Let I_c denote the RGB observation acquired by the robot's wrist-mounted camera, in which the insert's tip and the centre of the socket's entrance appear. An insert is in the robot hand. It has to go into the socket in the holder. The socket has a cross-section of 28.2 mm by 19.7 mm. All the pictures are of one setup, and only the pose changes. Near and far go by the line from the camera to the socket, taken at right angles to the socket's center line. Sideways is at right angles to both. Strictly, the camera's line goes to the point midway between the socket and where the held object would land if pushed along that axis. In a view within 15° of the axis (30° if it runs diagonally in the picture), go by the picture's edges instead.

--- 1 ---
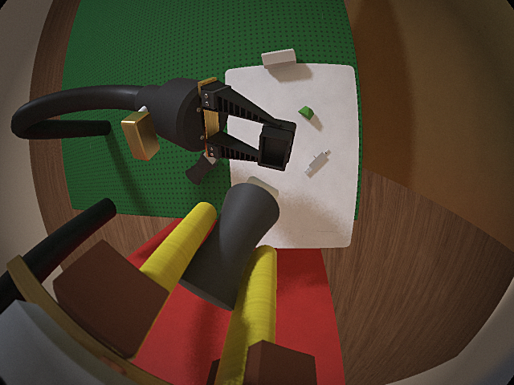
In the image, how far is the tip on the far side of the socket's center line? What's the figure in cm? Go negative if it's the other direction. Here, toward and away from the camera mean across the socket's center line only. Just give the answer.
-0.85
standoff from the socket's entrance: 5.38 cm

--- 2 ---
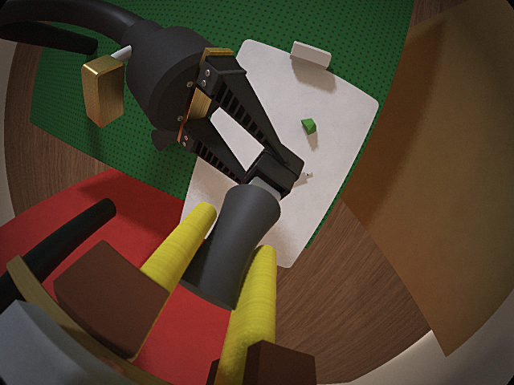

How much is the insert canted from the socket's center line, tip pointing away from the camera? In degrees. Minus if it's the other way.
0.0

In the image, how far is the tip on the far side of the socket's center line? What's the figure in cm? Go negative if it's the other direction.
0.00
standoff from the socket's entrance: 0.17 cm

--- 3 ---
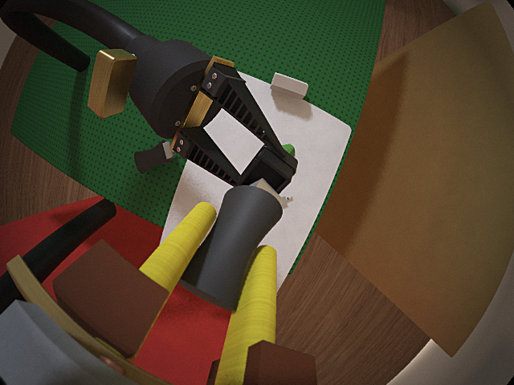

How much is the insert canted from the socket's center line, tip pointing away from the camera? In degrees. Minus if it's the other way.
-15.2

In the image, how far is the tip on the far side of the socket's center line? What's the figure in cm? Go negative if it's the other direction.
+0.17
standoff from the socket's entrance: 0.62 cm

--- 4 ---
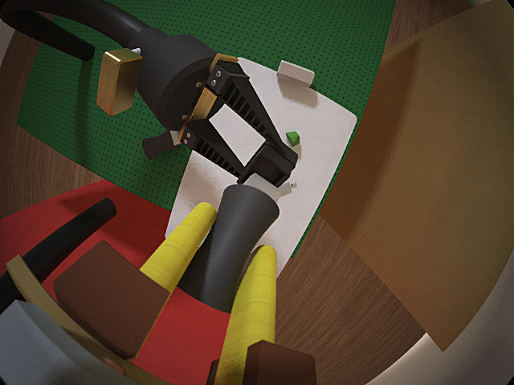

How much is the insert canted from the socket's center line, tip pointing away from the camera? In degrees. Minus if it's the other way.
-19.0

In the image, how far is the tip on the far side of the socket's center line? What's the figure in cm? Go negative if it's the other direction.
-0.76
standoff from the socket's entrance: 1.89 cm

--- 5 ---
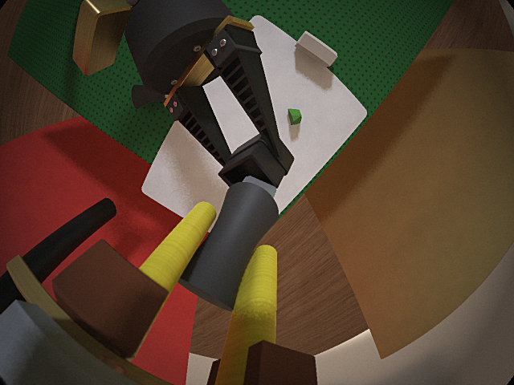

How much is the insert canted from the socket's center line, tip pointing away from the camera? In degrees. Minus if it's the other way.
0.0

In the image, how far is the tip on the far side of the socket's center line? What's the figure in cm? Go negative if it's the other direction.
+0.44
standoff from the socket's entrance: 0.01 cm

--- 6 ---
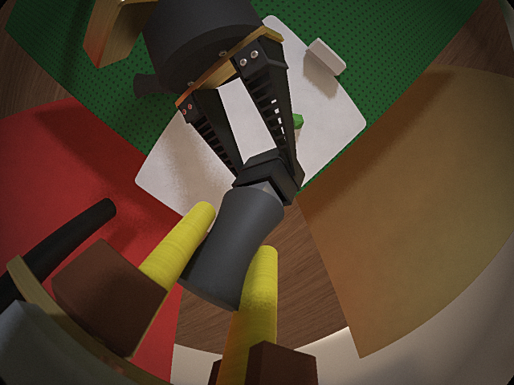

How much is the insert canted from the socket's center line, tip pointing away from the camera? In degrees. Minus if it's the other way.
+0.5

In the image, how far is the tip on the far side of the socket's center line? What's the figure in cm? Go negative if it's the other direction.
+0.03
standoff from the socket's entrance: 0.03 cm

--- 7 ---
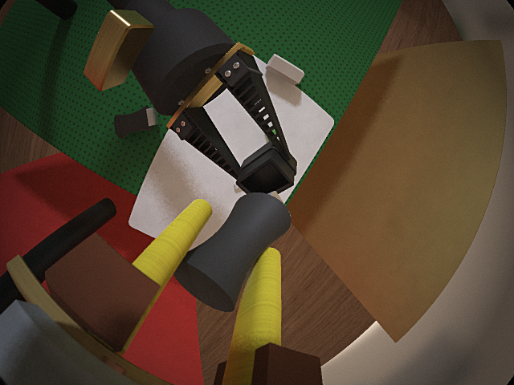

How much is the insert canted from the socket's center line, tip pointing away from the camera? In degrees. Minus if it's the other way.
+4.0

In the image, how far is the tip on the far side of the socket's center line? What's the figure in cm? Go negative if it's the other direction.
+0.59
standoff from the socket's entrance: 1.51 cm

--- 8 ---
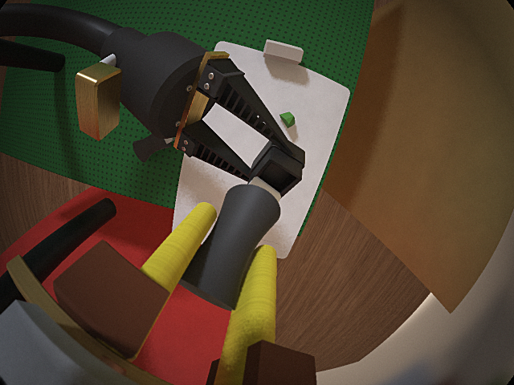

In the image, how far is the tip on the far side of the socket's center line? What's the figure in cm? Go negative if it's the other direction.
-0.23
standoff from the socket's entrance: 1.37 cm
